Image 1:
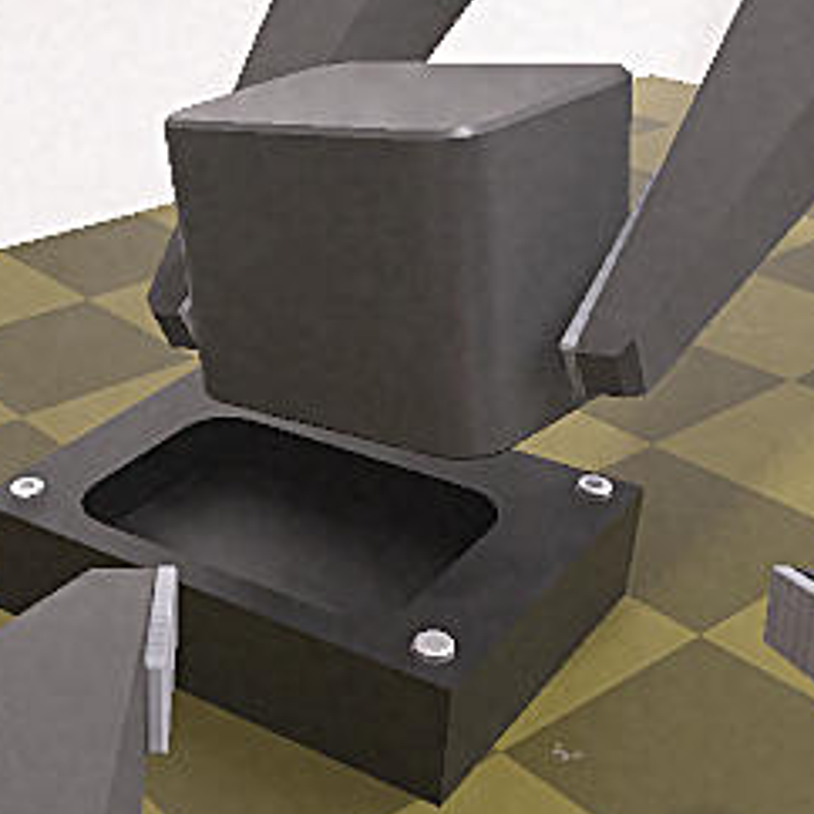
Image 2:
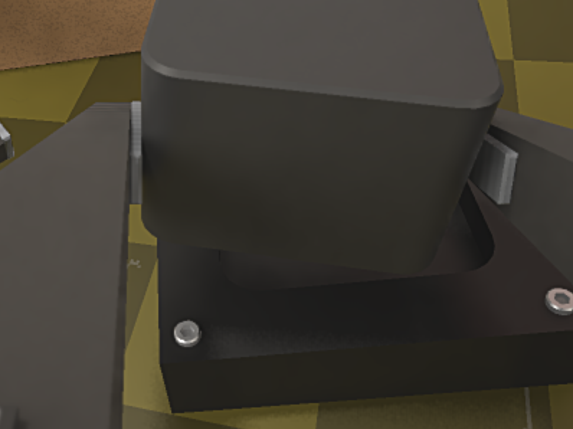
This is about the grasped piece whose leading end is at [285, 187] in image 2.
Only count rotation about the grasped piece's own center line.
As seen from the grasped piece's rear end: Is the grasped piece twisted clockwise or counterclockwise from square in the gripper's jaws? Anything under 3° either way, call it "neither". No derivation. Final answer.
Clockwise

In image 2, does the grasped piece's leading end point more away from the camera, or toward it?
Away

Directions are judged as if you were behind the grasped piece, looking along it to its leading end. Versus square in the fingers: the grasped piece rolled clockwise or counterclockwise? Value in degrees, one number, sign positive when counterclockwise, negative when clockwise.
-10

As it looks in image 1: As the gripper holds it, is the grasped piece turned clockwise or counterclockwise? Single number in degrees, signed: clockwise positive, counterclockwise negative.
10
